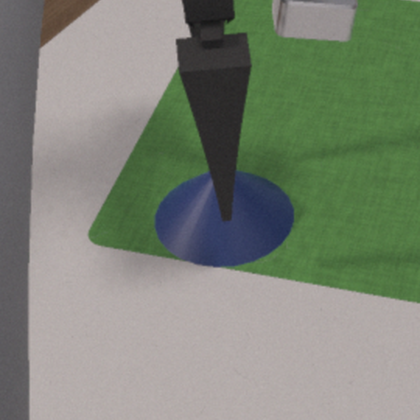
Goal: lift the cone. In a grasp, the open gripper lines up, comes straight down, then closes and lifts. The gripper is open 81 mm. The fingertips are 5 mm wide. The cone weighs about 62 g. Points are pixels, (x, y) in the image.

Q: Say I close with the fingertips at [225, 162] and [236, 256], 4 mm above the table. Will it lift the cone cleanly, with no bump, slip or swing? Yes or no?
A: No
